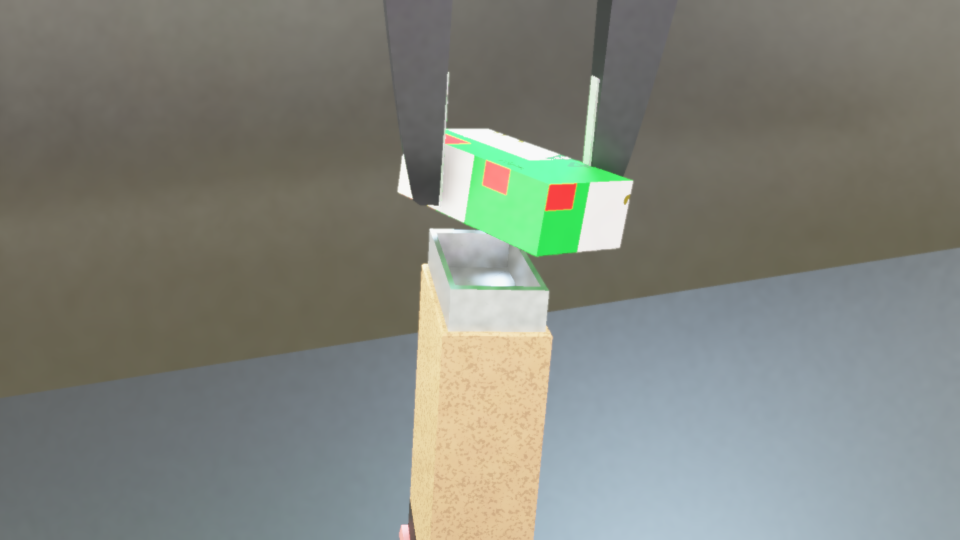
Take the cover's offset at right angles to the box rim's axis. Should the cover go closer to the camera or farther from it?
Closer
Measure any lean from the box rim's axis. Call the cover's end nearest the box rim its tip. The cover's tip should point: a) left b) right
b
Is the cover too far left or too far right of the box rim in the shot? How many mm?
Right, 5 mm
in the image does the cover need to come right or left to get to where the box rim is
left
